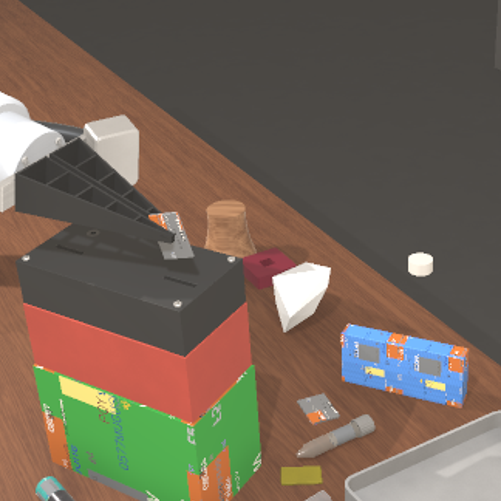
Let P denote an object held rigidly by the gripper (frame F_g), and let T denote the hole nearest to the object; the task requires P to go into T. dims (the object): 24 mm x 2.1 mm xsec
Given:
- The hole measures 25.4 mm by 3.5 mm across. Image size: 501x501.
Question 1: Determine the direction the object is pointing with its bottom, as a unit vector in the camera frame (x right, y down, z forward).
[0.33, 0.89, 0.30]
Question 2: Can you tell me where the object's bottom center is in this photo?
[179, 257]
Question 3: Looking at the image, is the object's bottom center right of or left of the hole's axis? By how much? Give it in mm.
1.2 mm right
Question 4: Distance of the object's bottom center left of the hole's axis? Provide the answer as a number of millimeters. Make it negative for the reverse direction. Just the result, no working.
-1.2
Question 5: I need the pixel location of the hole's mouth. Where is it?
[180, 281]
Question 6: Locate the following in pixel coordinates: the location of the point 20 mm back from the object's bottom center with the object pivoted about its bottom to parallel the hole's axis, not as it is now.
[176, 231]
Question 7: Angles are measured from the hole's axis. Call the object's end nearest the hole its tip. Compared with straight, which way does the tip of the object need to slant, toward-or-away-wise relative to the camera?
Away from the camera
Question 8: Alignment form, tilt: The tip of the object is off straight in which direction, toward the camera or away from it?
The tip is off straight by 11° toward the camera.
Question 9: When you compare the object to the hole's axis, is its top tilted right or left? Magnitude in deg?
14° left
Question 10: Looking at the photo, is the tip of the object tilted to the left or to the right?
To the right.
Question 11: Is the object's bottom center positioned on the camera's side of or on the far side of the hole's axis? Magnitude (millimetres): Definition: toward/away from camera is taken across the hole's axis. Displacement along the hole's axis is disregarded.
1.5 mm to the far side
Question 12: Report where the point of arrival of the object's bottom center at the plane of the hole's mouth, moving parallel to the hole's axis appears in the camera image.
[181, 279]
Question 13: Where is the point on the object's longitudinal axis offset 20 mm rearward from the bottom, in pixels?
[169, 230]
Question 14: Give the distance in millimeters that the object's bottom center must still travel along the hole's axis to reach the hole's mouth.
16.7 mm
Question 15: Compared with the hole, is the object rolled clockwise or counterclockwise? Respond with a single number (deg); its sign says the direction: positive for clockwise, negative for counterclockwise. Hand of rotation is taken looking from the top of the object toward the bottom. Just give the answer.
-1
